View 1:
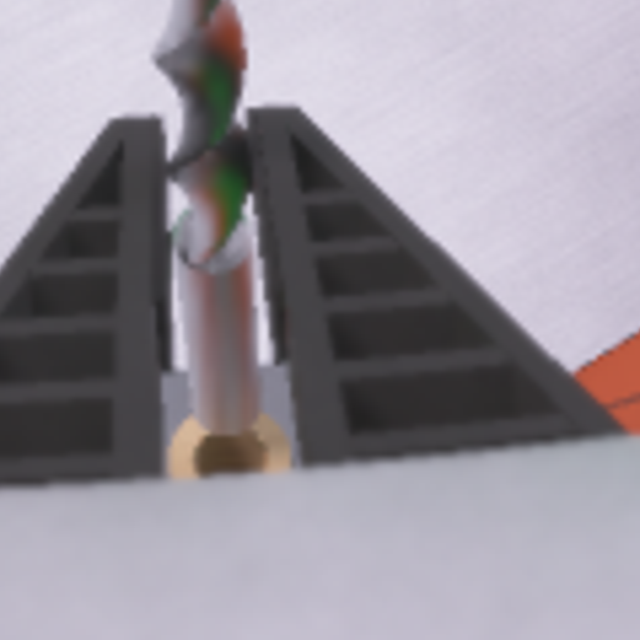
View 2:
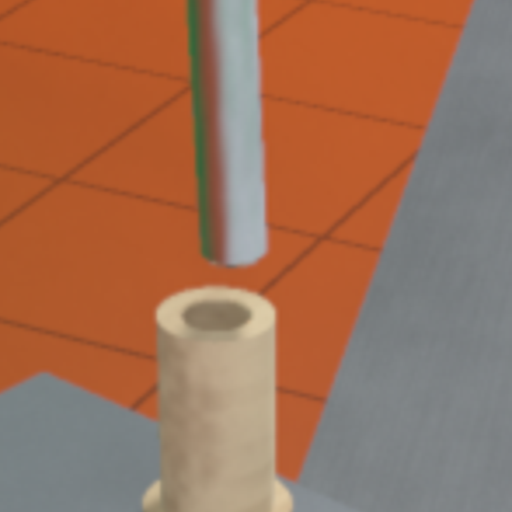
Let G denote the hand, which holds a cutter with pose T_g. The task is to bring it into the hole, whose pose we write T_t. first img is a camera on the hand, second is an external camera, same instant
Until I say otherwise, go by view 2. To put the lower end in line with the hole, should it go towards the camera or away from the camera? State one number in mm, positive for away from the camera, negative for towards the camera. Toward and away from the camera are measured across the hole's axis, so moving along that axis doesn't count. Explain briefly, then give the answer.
View 2: lower end at (233, 256), hole at (216, 314)
View 1: lower end at (226, 407), hole at (230, 458)
Let g be the gap along the axis, d the offset away from view 2's camera, and s the offset to the right in view 2
s ≈ 1.9 mm
In view 2 it looks 6.0 mm out along the axis: 0.89 g + 0.46 d = 6.0
In view 1 it looks 0.2 mm across the axis (right is positive): -0.79 d - 0.61 s = 0.2
Solving: g = 7.6 mm, d = -1.7 mm
Answer: 1.7
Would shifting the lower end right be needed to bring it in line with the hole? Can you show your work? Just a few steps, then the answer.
Lower end at (233, 256), hole at (216, 314)
Gap along the axis ≈ 7.5 mm
Pushed straight in, it lands at (233, 321)
Its miss has a component of 17.6 px right
Scale that way ≈ 9.49 px/mm
Offset = 17.6 / 9.49 = 1.9 mm
Answer: No
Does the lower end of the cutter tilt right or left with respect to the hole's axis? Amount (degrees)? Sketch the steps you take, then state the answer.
Lower end at (233, 256)
20 mm back along its center line: (224, 70)
If it were straight, that would be at (233, 72)
The difference has a component of 8.7 px left
At about 10.1 px/mm, that's 8.7 / 10.1 = 0.9 mm
Its top leans asin(0.9 / 20) = 3° that way, so its lower end points right
Answer: 3° right
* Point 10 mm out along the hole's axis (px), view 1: (226, 420)
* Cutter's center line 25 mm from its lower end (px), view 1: (218, 307)
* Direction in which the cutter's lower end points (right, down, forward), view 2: [0.02, 0.84, 0.54]
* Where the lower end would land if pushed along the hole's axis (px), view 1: (229, 436)
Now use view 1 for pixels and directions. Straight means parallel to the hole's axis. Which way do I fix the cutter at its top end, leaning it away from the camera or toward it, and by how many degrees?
Away from the camera, 3°
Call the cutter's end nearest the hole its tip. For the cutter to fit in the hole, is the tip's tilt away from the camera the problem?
Yes
